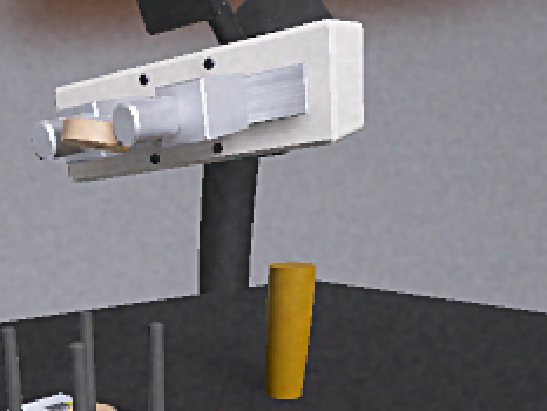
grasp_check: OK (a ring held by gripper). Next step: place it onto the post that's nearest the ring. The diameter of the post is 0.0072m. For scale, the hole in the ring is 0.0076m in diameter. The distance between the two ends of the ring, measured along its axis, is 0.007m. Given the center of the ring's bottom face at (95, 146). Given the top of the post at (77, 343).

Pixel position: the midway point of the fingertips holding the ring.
(81, 133)
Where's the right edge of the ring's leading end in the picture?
(129, 151)
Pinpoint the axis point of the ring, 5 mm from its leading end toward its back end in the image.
(96, 132)
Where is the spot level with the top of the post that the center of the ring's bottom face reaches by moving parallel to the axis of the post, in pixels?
(102, 336)
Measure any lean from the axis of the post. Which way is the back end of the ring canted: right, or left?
It's canted right.
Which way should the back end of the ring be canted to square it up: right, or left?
It should be canted left.
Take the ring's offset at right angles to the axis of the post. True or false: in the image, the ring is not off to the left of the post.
True
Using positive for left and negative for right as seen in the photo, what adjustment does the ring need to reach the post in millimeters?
+11.0 mm
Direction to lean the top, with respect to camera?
Toward the camera.
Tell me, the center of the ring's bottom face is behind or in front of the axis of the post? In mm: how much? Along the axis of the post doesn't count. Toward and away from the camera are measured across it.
Can't tell exactly from this view: probably between 1.0 mm behind and 18.0 mm behind. A closer look or another angle would help.
